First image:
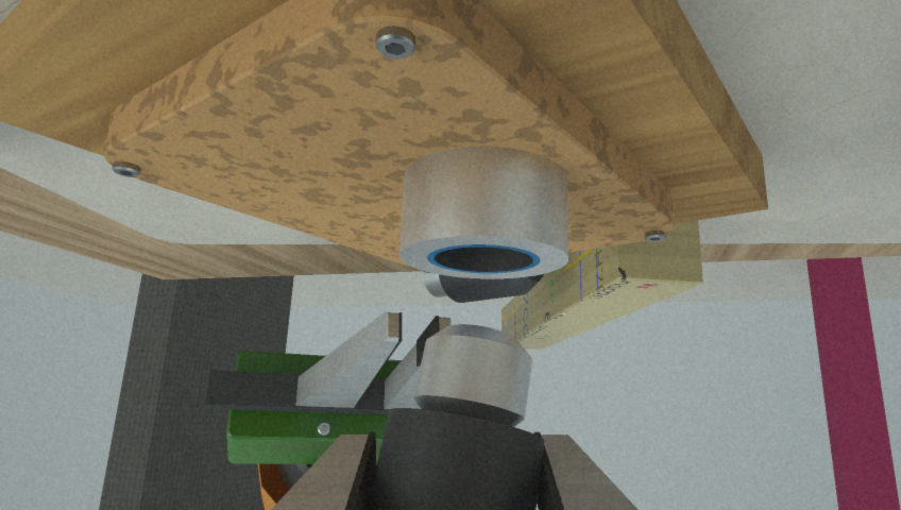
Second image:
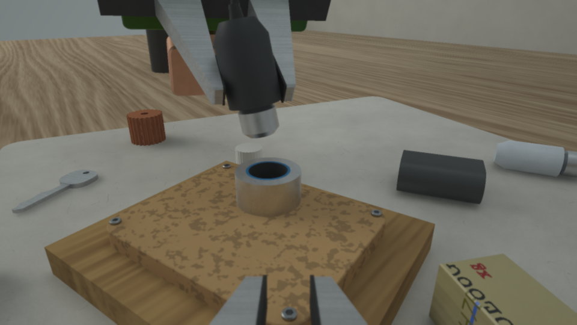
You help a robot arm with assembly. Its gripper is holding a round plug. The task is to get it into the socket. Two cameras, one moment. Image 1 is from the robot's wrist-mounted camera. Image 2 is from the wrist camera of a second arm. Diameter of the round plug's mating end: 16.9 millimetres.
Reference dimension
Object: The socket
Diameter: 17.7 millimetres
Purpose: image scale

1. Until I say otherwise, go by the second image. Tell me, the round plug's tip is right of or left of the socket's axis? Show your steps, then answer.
Leading end at (262, 134), socket at (268, 170)
Gap along the axis ≈ 14.5 mm
Pushed straight in, it lands at (263, 163)
Its miss has a component of 4.9 px left
Scale that way ≈ 2.19 px/mm
Offset = 4.9 / 2.19 = 2.2 mm
Answer: Left
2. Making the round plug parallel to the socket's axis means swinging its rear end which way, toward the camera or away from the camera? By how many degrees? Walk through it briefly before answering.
If it were straight, the round plug would be seen about 71° from end-on
It's seen about 76° from end-on
Its rear end leans 76 - 71 = 5° away from the camera, so its leading end points toward the camera
Answer: Toward, 5°
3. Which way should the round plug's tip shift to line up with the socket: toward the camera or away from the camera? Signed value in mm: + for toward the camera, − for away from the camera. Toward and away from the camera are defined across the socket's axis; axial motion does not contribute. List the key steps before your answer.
The second image: leading end at (262, 134), socket at (268, 170)
The first image: leading end at (481, 336), socket at (483, 260)
Let g be the gap along the axis, d the offset away from the second image's camera, and s the offset to the right in the second image
s ≈ -2.3 mm
In the second image it looks 16.2 mm out along the axis: 0.91 g + 0.42 d = 16.2
In the first image it looks 12.1 mm out along the axis: 0.97 g - 0.24 d + 0.07 s = 12.1
Solving: g = 14.4 mm, d = 7.3 mm
Answer: 7.3
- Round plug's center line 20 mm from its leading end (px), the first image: (458, 468)
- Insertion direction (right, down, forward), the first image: [0.04, -0.96, 0.26]
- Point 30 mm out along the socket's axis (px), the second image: (266, 104)
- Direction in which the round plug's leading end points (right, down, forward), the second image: [0.18, 0.93, 0.32]
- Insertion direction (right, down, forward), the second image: [0.00, 0.92, 0.40]
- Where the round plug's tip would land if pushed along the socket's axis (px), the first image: (483, 248)
